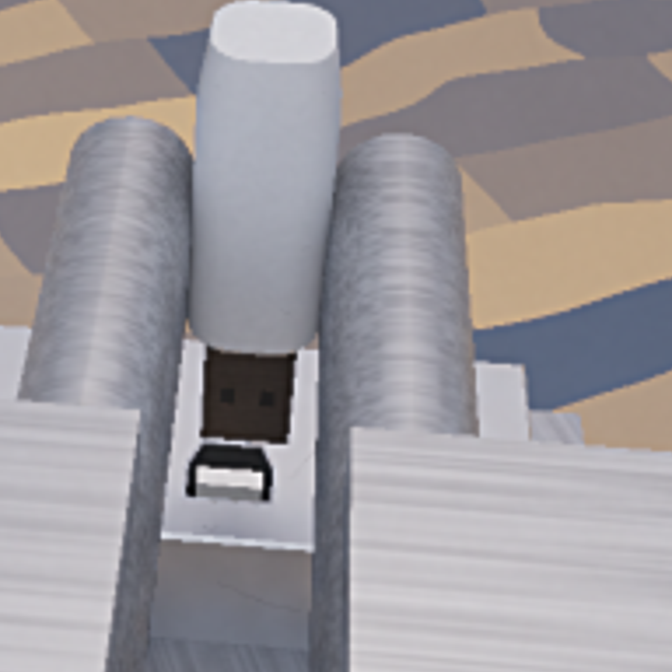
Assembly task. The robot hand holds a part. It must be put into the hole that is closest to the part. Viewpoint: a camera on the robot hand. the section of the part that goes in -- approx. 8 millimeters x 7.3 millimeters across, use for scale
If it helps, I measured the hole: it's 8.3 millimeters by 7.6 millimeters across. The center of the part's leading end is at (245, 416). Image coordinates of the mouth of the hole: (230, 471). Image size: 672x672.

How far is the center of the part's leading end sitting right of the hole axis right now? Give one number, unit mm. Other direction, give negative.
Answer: 1.1
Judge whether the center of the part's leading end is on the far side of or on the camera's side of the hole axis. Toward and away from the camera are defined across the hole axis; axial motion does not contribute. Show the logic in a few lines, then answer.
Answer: Tip at (245, 416), hole at (230, 471)
Gap along the axis ≈ 12.3 mm
Pushed straight in, it lands at (239, 508)
Its miss has a component of 36.2 px towards the camera
Scale that way ≈ 7.35 px/mm
Offset = 36.2 / 7.35 = 4.9 mm
Final answer: camera's side
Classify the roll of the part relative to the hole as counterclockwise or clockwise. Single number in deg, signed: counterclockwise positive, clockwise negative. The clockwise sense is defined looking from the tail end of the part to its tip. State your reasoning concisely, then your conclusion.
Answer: Across its tip, its midline runs from (202, 412) to (289, 419)
Matched to the hole, that would run from (202, 412) to (289, 419)
So it's rolled about 0°
Final answer: 0
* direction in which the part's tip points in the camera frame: [-0.01, 0.77, 0.64]
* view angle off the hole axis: 45°
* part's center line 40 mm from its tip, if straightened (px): (274, 39)
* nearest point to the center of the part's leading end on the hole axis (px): (236, 379)
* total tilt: 0°
